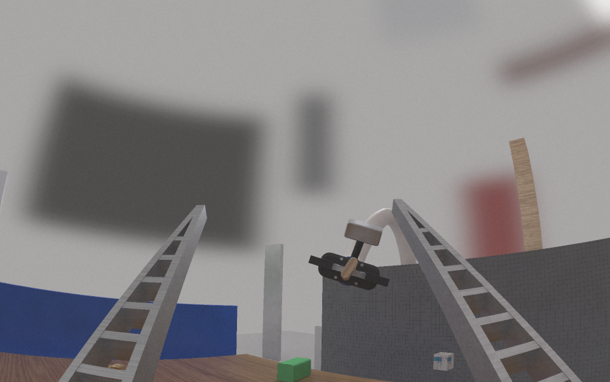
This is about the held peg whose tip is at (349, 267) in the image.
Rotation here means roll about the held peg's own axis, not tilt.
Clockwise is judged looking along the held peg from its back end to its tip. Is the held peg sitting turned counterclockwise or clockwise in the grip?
Counterclockwise

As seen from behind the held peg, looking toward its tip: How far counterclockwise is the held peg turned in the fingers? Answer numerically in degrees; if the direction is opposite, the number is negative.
17
